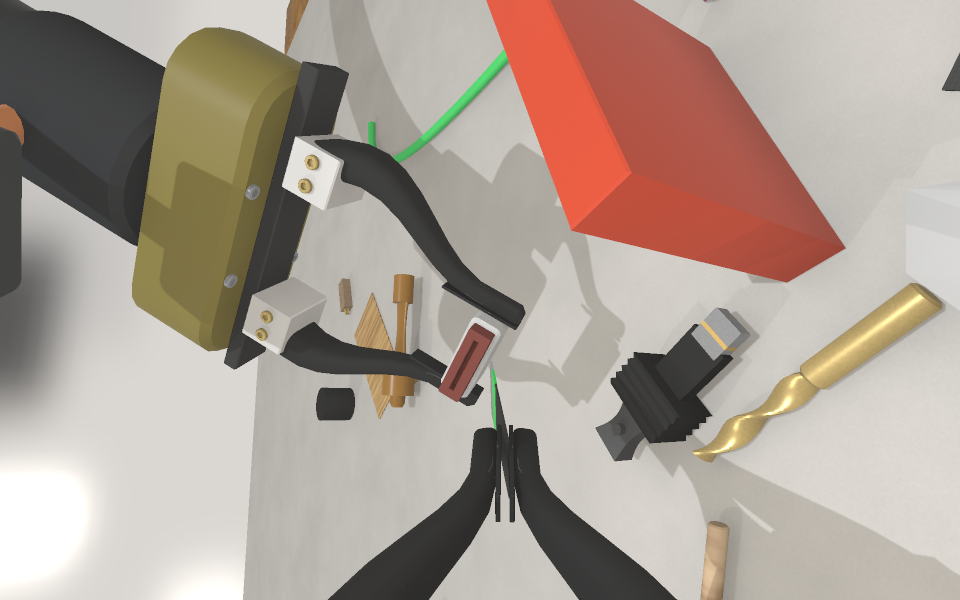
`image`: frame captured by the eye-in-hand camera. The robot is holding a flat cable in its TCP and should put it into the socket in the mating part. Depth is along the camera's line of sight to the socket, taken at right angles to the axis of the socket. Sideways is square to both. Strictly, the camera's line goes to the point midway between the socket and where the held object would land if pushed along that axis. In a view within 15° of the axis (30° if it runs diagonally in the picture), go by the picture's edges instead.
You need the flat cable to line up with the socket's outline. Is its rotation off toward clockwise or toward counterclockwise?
It's off toward counterclockwise.

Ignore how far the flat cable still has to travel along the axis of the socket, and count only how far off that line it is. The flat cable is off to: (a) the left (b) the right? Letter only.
b

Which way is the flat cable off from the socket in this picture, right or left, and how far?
Right, 10.6 mm

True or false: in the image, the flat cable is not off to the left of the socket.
True

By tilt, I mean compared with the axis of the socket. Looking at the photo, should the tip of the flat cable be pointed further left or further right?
It should be pointed further right.

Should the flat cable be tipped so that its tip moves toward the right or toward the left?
Its tip should move toward the right.

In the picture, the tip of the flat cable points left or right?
left

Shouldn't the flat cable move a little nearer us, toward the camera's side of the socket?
No

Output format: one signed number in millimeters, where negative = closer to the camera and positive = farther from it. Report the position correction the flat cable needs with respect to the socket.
6.6
